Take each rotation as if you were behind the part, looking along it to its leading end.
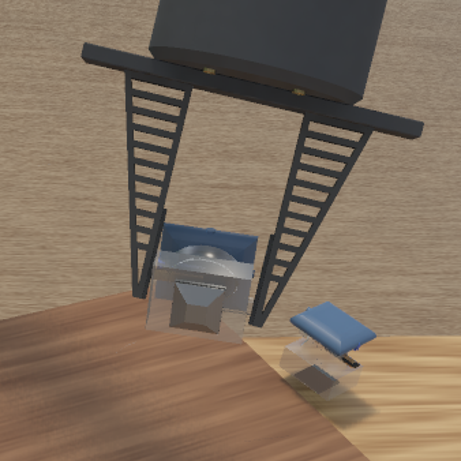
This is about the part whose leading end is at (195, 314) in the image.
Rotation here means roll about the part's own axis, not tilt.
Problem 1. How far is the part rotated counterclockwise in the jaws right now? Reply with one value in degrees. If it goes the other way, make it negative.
-6
